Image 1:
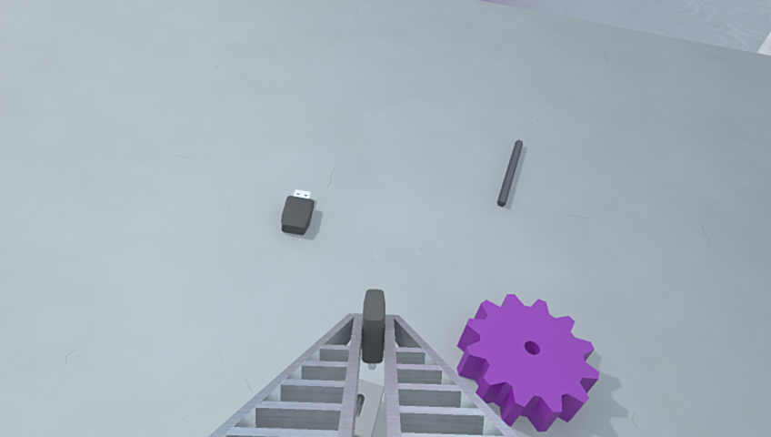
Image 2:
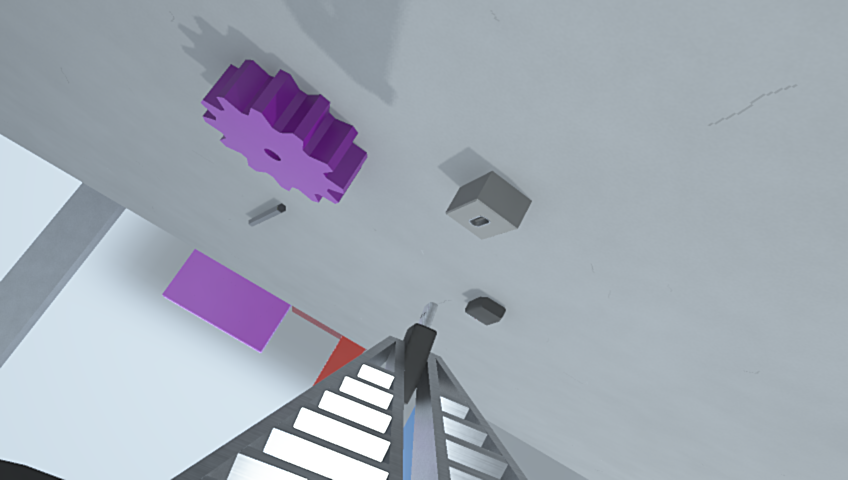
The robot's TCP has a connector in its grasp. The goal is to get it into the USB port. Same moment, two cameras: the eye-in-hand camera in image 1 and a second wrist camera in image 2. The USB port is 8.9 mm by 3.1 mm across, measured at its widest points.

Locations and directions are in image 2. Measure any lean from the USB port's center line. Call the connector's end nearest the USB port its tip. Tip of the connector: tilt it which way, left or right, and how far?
8° to the right
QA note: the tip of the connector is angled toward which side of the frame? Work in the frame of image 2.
Left
